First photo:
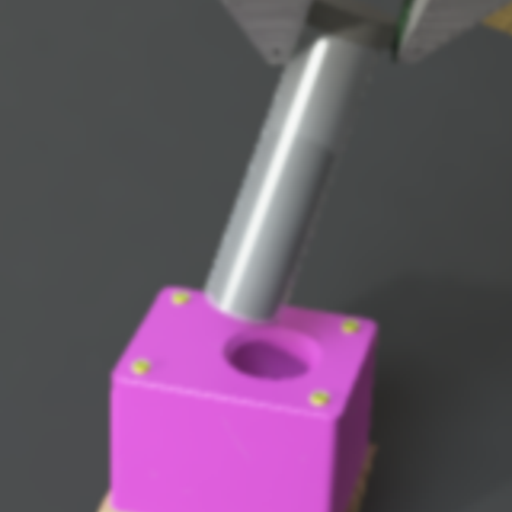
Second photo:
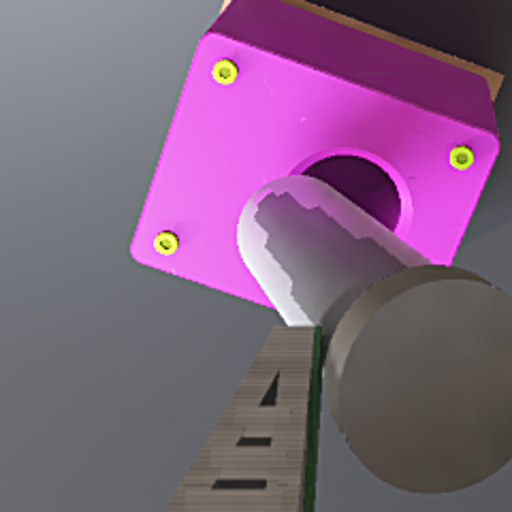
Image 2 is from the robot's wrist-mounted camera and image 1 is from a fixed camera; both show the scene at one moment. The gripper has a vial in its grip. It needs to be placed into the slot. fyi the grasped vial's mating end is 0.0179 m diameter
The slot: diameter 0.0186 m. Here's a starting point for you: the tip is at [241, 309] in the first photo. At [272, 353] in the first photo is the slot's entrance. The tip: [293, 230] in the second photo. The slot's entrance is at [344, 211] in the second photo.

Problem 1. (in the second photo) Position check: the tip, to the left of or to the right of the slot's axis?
left
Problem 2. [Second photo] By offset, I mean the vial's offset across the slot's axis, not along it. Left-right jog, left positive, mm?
-7 mm
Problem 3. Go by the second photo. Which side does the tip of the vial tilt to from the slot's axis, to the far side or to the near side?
far side
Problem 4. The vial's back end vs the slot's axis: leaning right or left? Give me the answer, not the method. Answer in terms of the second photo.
right
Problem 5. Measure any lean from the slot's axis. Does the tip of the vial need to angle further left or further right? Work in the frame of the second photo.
Further right
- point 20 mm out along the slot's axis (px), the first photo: [276, 275]
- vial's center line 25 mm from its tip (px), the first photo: [278, 207]
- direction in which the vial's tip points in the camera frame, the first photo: [-0.33, 0.92, 0.23]
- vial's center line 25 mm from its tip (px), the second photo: [330, 268]
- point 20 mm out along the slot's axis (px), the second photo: [335, 261]
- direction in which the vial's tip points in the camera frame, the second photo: [-0.31, -0.11, 0.94]
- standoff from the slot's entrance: 11 mm
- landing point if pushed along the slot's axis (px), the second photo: [300, 204]
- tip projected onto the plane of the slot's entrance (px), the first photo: [239, 351]
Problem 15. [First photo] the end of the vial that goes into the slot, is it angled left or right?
left
